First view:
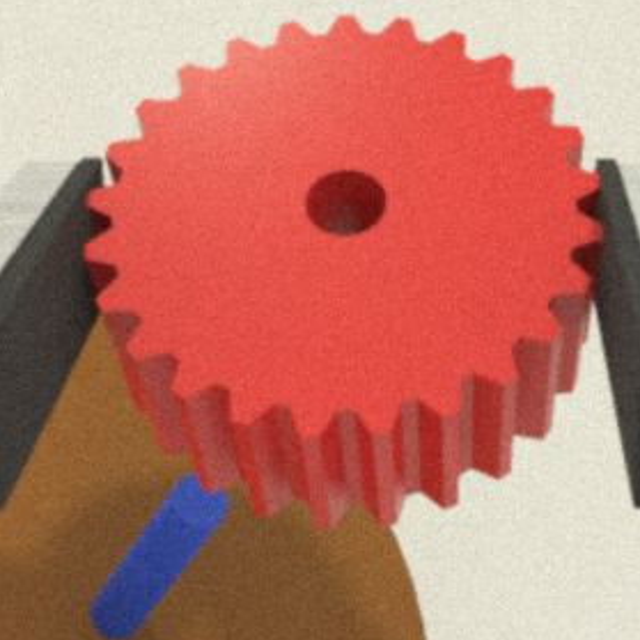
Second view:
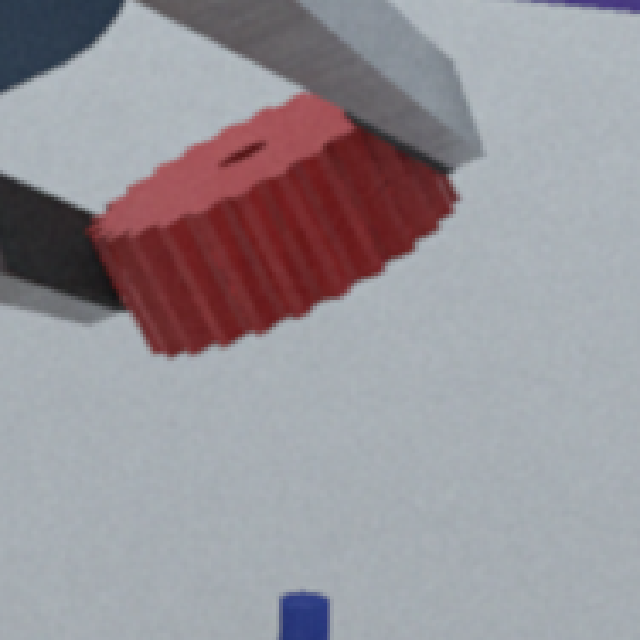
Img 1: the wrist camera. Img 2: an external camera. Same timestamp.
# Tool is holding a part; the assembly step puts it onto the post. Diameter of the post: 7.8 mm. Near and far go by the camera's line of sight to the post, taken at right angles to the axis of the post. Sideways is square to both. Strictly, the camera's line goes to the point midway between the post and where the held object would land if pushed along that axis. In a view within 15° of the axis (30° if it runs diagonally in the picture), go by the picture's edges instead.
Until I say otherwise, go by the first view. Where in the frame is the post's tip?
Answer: [200, 500]
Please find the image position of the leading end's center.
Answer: [356, 307]
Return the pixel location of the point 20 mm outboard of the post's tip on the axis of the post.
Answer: [254, 428]
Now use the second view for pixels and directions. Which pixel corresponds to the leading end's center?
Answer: [302, 271]
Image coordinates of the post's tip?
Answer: [304, 600]
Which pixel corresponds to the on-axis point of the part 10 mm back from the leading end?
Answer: [272, 212]
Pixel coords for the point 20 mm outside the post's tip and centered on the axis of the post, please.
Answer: [306, 474]
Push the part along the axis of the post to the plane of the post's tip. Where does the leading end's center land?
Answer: [298, 606]
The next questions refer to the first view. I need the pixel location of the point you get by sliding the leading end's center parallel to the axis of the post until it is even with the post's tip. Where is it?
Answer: [195, 521]
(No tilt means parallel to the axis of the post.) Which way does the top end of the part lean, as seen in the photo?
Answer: Left
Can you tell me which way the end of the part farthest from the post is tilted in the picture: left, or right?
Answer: Left
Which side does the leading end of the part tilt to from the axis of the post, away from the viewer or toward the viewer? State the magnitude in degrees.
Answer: 17 degrees away
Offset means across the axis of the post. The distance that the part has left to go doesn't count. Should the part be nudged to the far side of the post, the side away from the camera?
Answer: Yes
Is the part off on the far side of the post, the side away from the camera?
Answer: No
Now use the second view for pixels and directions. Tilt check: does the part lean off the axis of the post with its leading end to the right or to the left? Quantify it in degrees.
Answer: 27 degrees right
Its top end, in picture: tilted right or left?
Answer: left
